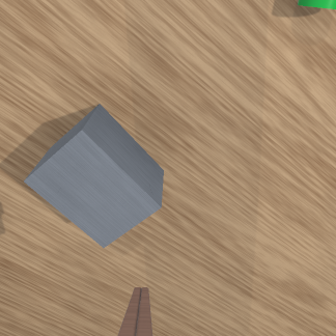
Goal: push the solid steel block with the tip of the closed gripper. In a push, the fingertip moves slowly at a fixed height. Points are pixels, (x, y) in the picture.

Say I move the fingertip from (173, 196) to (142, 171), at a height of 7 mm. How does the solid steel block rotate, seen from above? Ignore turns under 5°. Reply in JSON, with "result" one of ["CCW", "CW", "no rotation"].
{"result": "CCW"}
